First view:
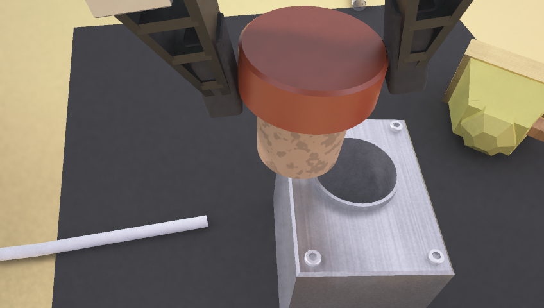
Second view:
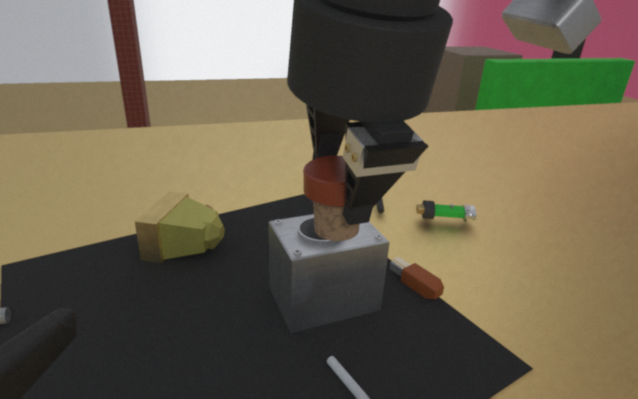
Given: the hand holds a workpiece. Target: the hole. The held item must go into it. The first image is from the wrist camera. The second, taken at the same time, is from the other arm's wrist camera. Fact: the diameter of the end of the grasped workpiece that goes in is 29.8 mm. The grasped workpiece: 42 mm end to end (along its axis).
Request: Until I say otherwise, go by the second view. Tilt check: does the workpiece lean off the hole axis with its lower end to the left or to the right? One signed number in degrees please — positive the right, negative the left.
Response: 2

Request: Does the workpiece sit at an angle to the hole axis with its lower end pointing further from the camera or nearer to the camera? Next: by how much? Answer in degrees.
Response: 1° further

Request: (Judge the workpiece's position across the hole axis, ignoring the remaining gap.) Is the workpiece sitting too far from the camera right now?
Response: No

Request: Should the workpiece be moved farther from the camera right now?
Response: Yes
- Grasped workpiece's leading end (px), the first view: (297, 147)
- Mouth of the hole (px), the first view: (355, 168)
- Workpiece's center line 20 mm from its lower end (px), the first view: (304, 103)
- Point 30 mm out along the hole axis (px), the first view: (375, 110)
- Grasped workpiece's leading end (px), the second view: (336, 229)
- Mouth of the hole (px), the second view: (321, 228)
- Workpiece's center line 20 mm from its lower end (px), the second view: (337, 201)
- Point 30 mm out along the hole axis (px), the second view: (323, 188)
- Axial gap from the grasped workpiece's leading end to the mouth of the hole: 12.1 mm
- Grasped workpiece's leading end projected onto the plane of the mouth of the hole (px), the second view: (335, 245)
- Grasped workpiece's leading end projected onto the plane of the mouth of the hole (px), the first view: (294, 169)
